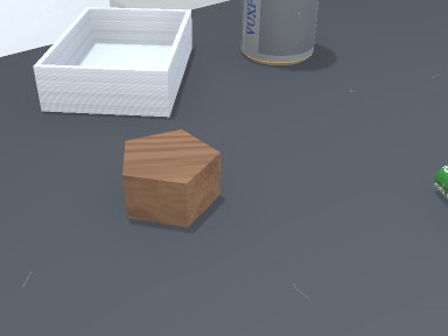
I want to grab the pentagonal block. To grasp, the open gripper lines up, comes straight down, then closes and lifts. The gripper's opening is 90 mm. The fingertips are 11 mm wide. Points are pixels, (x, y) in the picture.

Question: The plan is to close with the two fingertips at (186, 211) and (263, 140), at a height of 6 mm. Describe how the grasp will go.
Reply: A finger hits the pentagonal block on the way in.
